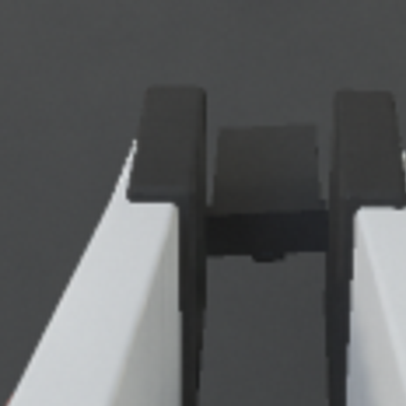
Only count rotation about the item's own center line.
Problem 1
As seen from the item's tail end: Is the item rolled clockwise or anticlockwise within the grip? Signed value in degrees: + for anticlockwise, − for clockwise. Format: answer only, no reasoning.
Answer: 5
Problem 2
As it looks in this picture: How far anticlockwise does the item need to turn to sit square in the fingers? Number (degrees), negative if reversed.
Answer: -5
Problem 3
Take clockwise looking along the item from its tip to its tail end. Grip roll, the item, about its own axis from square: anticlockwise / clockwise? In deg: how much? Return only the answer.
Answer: Clockwise, 5°
